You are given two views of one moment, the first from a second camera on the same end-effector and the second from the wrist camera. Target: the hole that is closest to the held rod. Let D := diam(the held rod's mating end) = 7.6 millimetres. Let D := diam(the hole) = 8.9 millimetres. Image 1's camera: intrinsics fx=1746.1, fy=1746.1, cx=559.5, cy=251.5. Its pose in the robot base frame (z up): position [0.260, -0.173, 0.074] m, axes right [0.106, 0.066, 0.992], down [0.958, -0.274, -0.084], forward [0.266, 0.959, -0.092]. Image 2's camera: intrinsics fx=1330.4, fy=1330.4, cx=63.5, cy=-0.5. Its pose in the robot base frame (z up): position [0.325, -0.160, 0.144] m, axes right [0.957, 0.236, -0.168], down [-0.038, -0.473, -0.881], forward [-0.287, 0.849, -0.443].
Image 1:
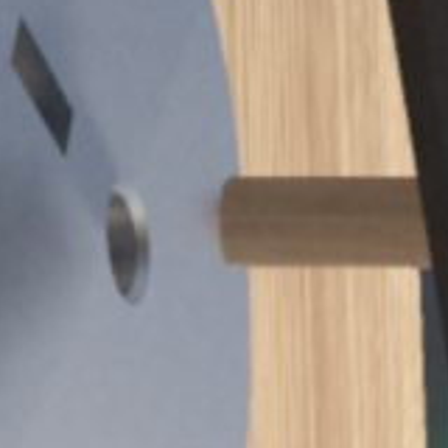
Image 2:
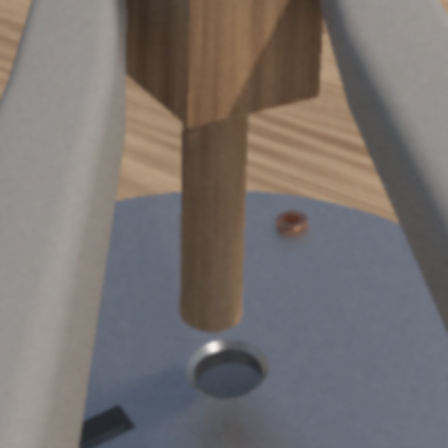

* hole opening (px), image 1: (128, 242)
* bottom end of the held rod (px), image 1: (225, 221)
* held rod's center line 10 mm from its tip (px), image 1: (346, 222)
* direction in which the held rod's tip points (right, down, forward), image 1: [-1.00, 0.00, -0.05]
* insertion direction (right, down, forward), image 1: [-0.99, 0.08, 0.09]
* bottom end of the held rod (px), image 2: (210, 316)
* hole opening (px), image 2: (226, 368)
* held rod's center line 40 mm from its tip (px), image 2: (217, 18)
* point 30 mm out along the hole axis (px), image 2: (197, 172)
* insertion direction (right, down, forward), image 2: [0.17, 0.88, 0.44]
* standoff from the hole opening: 0.85 cm
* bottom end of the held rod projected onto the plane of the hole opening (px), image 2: (218, 367)
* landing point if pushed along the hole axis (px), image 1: (126, 230)

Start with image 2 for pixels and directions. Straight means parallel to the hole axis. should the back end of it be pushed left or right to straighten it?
left

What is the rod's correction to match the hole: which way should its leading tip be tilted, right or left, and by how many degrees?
Right, 8 degrees

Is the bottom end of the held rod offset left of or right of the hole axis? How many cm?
left, 0.10 cm

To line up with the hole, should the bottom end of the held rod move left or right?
right

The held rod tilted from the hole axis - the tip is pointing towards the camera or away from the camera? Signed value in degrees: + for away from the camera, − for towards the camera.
-5

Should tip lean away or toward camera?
away
